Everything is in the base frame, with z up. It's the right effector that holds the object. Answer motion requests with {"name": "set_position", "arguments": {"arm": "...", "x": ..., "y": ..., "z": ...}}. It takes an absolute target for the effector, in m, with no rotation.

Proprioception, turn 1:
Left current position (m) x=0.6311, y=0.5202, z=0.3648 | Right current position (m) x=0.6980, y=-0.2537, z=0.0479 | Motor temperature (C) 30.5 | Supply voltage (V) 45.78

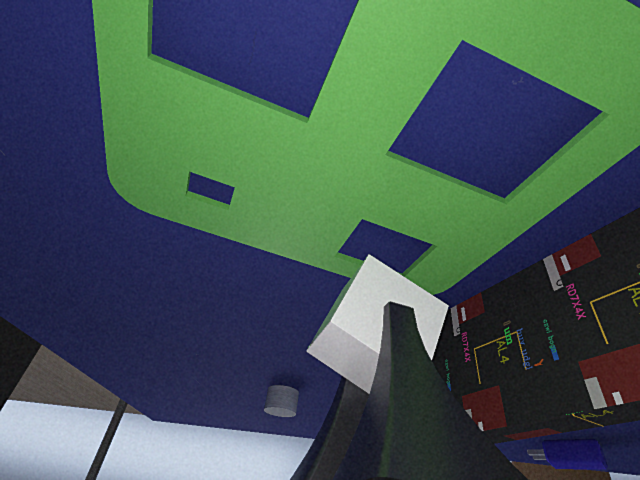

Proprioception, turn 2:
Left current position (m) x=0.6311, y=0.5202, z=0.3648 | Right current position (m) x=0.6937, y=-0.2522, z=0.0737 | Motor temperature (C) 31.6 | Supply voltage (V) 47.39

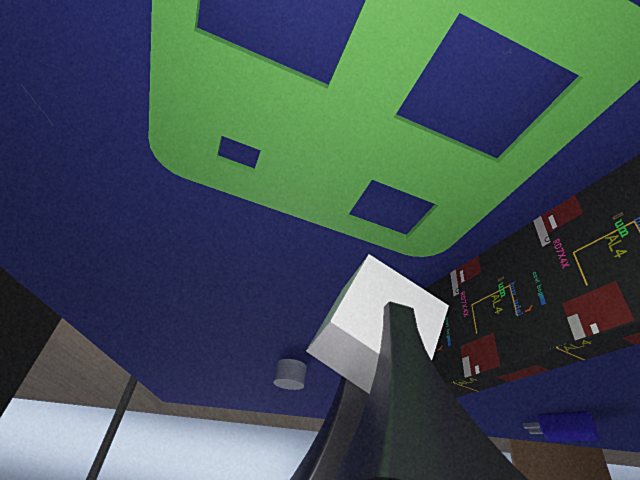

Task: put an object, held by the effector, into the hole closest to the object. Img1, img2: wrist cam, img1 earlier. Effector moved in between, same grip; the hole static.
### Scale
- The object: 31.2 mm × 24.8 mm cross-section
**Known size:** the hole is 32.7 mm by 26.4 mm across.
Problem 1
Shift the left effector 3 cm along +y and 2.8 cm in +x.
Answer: {"name": "set_position", "arguments": {"arm": "left", "x": 0.6591, "y": 0.5502, "z": 0.3648}}

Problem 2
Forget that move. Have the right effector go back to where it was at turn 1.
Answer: {"name": "set_position", "arguments": {"arm": "right", "x": 0.6980, "y": -0.2537, "z": 0.0479}}
